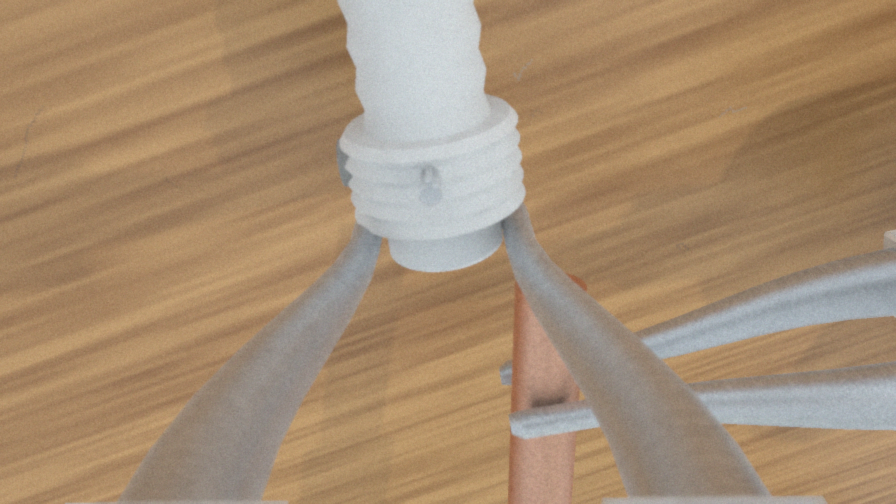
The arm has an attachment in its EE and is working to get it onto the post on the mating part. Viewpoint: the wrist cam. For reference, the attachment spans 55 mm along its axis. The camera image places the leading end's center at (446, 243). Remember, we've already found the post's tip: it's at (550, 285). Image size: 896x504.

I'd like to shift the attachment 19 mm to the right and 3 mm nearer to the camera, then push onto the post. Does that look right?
Not yet. Tilt the attachment's back end 7° to the right and 6° further from the camera, pivoting on its leading end. Then make that move, and slide it straight on.
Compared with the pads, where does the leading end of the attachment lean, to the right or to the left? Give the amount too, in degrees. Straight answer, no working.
8° right
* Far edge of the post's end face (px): (548, 270)
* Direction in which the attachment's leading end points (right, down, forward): [0.14, 0.87, 0.47]
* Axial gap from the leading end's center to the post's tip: 6 mm
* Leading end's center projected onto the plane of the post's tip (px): (446, 275)
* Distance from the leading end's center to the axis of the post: 19 mm
